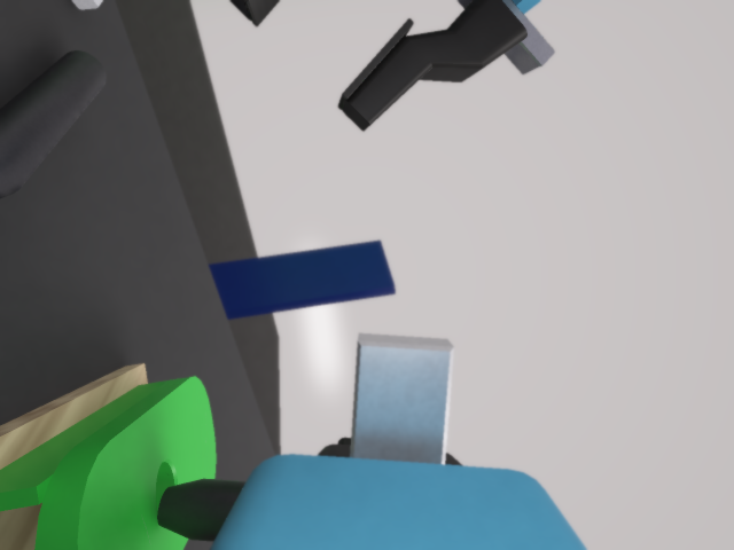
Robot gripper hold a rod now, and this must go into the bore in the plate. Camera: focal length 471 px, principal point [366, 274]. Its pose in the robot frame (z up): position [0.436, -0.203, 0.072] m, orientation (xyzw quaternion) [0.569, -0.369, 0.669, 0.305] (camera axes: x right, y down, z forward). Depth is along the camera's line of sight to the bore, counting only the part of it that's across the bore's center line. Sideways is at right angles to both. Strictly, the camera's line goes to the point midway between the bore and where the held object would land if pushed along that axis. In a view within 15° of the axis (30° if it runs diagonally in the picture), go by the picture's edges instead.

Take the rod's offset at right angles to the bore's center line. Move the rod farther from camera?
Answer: Yes
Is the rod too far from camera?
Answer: No
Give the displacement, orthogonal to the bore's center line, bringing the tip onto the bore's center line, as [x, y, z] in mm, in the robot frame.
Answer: [4.0, -3.7, 0.0]
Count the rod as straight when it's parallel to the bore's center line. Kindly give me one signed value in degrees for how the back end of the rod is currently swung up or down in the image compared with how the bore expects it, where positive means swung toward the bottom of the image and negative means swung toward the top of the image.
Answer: +13°
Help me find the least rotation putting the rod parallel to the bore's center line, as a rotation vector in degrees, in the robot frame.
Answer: [-2, 13, 0]
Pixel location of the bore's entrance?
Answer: [167, 490]
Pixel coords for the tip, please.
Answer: [165, 506]
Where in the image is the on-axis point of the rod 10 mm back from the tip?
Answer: [209, 509]
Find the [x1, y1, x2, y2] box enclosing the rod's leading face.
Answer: [157, 486, 173, 526]
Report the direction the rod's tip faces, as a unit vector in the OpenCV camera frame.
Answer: [-1.00, -0.07, 0.01]
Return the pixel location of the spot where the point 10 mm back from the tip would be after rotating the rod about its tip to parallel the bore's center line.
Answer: [209, 498]
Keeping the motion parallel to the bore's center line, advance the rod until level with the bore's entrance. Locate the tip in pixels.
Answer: [160, 506]
